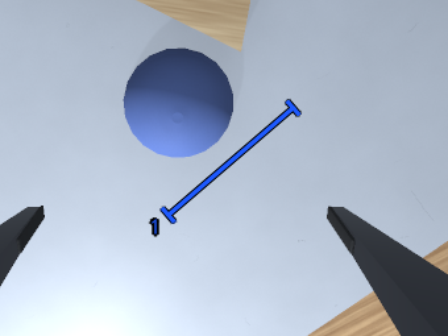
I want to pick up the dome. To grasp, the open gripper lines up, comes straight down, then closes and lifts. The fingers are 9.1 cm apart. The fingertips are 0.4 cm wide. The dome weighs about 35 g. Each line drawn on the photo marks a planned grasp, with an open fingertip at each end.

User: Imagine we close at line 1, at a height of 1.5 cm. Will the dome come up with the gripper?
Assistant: No
